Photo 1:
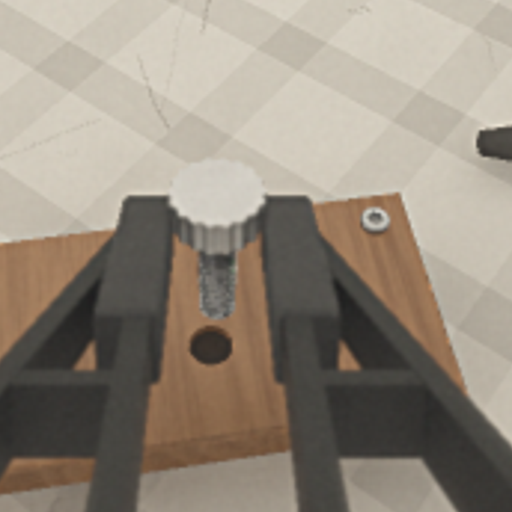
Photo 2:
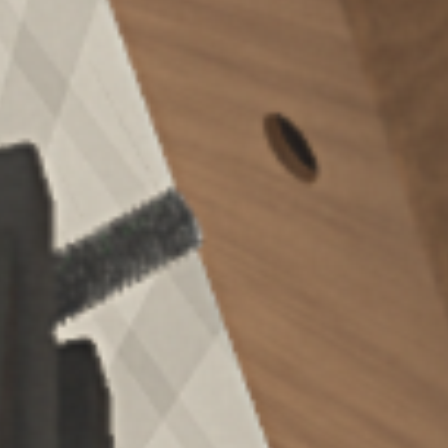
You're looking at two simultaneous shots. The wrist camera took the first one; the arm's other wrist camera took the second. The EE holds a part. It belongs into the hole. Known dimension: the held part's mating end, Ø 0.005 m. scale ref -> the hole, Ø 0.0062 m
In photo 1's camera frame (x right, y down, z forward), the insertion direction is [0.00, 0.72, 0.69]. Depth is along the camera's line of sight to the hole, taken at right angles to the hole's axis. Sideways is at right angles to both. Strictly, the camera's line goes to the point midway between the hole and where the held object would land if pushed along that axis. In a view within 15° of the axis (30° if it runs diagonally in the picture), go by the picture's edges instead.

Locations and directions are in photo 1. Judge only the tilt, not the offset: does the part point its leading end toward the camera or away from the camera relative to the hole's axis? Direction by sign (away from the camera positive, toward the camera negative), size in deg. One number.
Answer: -8

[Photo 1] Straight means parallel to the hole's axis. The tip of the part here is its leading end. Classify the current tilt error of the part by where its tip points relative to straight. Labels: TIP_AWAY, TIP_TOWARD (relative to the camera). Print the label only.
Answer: TIP_TOWARD

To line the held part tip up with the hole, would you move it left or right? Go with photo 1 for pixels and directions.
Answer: Left

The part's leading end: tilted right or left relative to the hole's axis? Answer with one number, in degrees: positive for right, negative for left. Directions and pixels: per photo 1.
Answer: 0

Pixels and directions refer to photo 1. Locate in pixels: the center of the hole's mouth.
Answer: (210,345)

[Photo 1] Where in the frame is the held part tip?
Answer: (217,306)

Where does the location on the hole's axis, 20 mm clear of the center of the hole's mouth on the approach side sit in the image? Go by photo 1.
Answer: (210,263)

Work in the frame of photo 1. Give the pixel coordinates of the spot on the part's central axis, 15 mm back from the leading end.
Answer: (217,227)

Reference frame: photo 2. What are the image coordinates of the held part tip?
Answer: (186,216)

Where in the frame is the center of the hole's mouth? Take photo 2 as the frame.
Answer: (290,148)

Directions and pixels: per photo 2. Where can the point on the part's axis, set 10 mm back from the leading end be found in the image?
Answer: (71,280)

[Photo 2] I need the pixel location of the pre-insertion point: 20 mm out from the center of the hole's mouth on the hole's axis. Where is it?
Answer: (90,288)

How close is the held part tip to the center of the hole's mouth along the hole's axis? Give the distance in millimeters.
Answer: 11 mm

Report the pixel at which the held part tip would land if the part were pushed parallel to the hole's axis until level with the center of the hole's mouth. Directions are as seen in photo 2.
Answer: (294,141)

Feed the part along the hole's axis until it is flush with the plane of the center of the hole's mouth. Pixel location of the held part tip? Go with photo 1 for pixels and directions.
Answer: (217,349)

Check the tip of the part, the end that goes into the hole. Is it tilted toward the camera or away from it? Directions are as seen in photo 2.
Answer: Toward the camera
